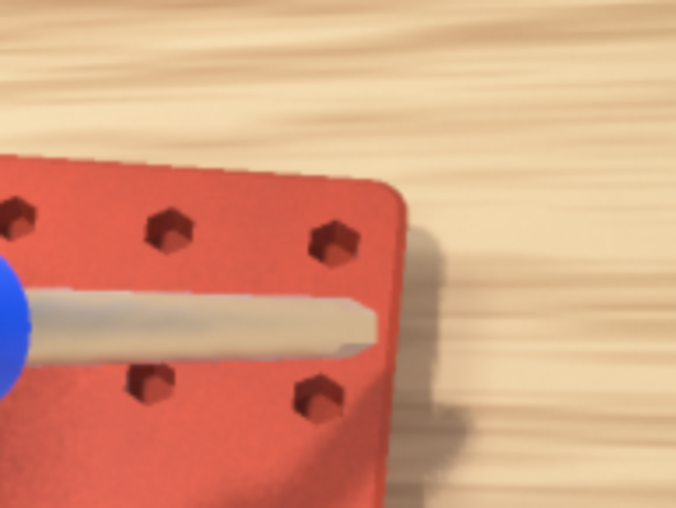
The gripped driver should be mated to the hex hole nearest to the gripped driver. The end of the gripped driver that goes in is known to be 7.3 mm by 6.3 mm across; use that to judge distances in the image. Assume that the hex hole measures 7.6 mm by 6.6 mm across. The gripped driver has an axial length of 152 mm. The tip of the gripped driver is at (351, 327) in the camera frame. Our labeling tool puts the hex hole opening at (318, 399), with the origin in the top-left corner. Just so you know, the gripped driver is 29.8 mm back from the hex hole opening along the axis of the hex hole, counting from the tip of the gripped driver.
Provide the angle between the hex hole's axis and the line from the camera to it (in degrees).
17.6°
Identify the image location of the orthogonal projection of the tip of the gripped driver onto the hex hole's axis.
(333, 326)
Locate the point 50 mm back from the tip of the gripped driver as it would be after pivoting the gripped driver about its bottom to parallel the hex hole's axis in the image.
(391, 155)
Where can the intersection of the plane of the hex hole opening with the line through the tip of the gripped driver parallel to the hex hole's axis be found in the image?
(334, 400)
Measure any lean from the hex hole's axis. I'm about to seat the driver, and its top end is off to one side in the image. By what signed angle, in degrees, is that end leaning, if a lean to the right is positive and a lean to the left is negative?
-22.2°
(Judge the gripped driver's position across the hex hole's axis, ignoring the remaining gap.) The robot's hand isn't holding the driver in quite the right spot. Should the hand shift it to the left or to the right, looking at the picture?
It should shift it to the left.
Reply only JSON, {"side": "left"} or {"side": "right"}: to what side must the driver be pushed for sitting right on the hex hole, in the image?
{"side": "left"}
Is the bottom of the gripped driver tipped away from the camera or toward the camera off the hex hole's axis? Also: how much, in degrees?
away, 24.6°
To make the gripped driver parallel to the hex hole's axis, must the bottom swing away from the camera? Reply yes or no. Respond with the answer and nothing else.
no
